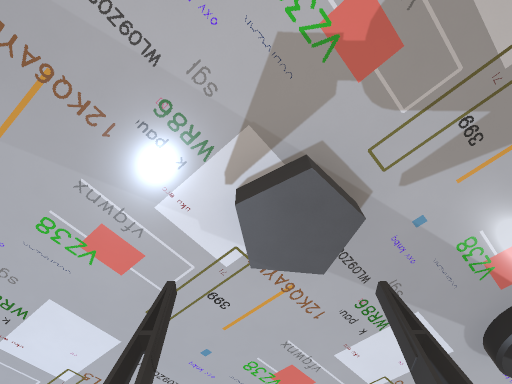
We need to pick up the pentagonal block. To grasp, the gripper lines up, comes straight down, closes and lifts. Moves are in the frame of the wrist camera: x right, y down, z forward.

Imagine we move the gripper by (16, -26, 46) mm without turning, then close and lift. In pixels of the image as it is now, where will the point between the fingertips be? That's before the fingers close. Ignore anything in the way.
(296, 225)

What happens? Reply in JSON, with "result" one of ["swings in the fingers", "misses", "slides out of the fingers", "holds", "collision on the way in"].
{"result": "holds"}

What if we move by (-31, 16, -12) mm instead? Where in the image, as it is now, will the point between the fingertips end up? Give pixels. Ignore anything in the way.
(211, 330)

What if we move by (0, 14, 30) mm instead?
(273, 296)
